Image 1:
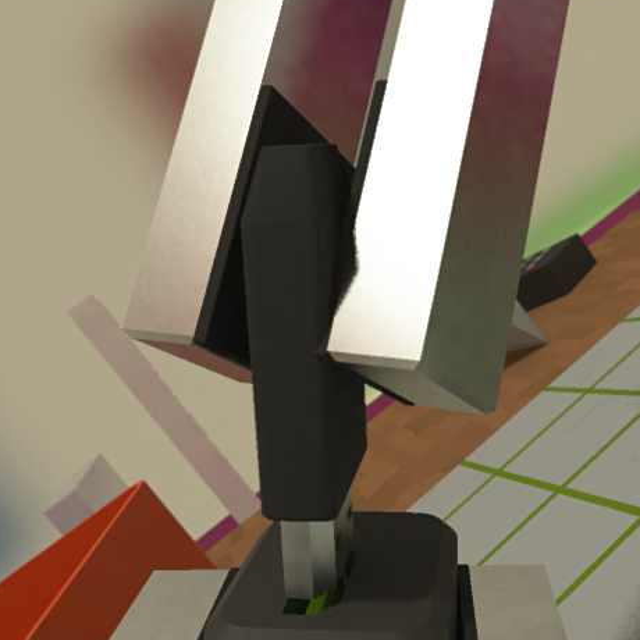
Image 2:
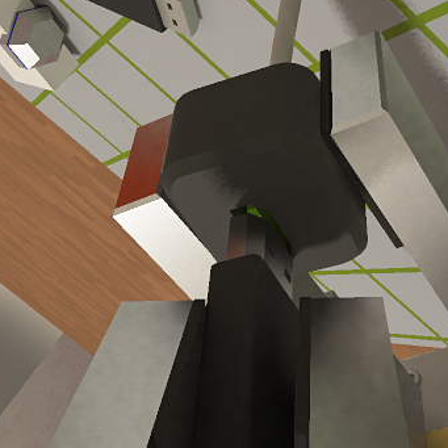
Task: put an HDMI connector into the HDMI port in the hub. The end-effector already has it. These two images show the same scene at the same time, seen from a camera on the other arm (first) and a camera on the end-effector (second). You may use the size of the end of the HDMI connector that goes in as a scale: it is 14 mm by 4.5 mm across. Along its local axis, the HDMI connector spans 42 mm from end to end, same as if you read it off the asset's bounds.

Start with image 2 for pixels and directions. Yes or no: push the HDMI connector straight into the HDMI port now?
Yes. It's lined up and straight, so slide it straight in.
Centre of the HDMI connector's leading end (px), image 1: (324, 564)
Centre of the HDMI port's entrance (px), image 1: (324, 576)
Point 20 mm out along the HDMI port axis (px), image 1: (315, 388)
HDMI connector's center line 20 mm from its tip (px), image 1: (313, 376)
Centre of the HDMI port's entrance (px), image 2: (266, 237)
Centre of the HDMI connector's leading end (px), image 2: (265, 242)
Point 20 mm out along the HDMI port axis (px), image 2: (260, 364)
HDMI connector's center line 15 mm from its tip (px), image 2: (260, 336)
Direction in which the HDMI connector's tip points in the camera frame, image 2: [-0.01, -0.62, 0.78]
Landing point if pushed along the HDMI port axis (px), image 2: (265, 236)
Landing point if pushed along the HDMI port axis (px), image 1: (324, 574)
